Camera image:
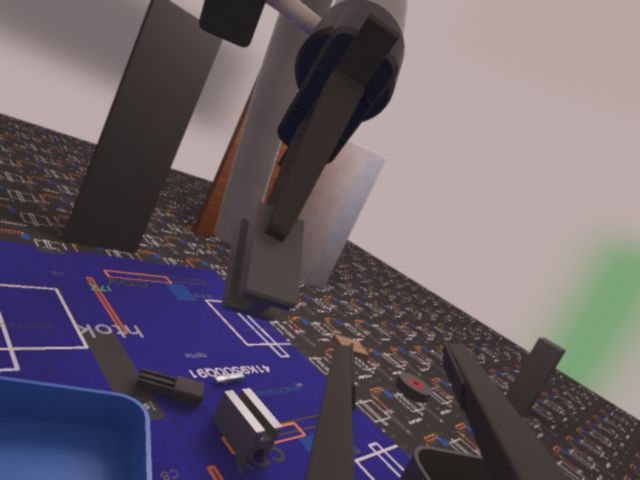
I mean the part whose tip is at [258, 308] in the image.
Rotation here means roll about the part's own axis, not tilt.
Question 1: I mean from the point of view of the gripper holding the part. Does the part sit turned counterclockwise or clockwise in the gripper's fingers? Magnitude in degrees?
Counterclockwise, 8°

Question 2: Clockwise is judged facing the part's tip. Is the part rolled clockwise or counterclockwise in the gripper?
Clockwise

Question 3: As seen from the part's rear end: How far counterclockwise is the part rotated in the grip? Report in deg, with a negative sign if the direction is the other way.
8

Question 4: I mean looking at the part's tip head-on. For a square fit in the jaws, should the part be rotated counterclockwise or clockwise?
Counterclockwise
